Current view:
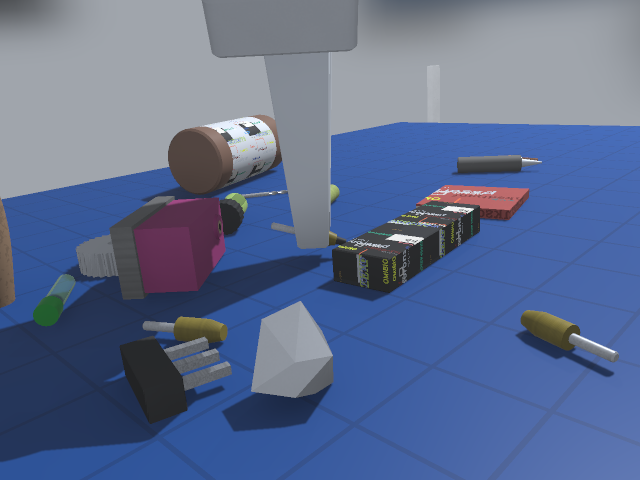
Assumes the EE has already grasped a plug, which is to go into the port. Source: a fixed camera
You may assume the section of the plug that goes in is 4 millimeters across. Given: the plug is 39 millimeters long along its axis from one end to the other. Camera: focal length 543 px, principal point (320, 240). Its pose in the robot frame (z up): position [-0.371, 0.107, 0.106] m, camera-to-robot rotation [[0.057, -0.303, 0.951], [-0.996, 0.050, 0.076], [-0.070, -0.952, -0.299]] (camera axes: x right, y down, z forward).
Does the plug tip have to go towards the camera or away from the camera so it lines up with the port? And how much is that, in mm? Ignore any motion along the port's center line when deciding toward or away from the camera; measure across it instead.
Unclear from this view: somewhere between 1.0 mm towards and 10.0 mm away. I'd look again from closer, or from another side.
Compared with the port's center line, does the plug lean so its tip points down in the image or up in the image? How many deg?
Up, 15.8 degrees
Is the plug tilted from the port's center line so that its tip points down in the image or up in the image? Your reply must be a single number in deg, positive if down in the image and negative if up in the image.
-15.8
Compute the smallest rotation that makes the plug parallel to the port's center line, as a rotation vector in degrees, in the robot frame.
[-16, 0, 0]
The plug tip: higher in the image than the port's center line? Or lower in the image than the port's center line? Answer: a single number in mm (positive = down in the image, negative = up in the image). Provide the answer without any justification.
0.7
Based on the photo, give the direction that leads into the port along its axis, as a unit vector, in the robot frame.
[0.00, 1.00, 0.00]
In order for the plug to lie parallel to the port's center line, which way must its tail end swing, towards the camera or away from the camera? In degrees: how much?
Towards, 4.5 degrees
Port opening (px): (219, 227)
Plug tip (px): (271, 225)
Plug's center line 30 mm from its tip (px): (321, 236)
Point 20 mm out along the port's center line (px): (253, 225)
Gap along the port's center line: 31.2 mm
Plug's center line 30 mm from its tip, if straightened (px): (322, 222)
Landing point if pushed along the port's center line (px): (219, 228)
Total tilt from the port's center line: 16.4 degrees
